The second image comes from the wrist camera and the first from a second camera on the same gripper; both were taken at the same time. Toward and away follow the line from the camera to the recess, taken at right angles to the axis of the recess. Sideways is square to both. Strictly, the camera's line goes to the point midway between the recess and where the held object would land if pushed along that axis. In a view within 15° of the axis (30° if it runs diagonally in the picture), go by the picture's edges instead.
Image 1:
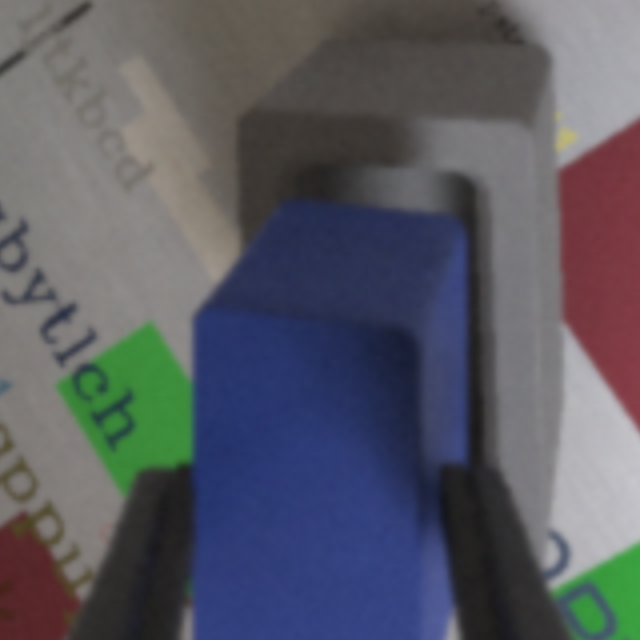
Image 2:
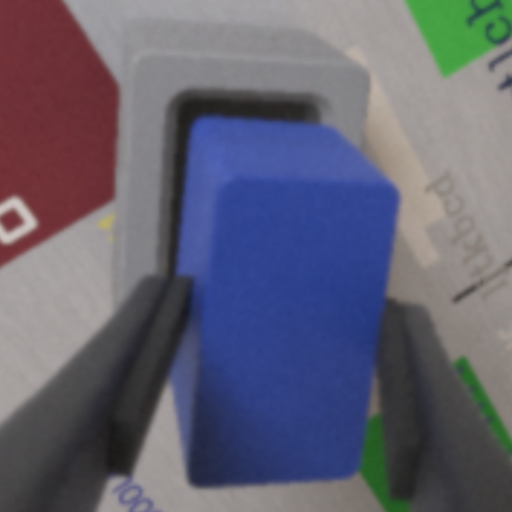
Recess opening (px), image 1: (385, 338)
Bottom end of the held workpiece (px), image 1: (369, 379)
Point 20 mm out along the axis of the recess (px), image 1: (349, 421)
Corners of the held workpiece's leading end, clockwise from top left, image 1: (276, 196), (465, 213), (465, 568), (276, 538)
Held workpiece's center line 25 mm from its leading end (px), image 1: (316, 503)
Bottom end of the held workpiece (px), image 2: (254, 250)
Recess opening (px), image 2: (244, 227)
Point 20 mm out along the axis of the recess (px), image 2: (265, 274)
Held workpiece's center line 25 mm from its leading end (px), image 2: (286, 321)
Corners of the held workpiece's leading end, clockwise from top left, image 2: (192, 115), (342, 125), (309, 370), (166, 373)
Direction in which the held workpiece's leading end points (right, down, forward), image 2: [-0.31, -0.23, 0.92]
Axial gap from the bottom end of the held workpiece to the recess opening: 10.3 mm
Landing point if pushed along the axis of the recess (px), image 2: (243, 227)
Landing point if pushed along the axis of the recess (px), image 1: (386, 339)

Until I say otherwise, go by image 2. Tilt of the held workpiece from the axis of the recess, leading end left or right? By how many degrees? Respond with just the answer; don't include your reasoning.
0°

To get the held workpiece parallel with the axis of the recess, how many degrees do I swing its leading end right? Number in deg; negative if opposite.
0

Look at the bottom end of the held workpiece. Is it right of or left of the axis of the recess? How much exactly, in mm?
Left, 0.1 mm

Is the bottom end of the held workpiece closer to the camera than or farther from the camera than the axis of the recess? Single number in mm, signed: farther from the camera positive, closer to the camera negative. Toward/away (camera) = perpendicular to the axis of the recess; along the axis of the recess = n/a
-0.1

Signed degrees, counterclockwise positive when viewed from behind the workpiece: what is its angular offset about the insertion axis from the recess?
-2

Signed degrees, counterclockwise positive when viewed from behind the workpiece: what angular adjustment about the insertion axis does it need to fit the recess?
+2
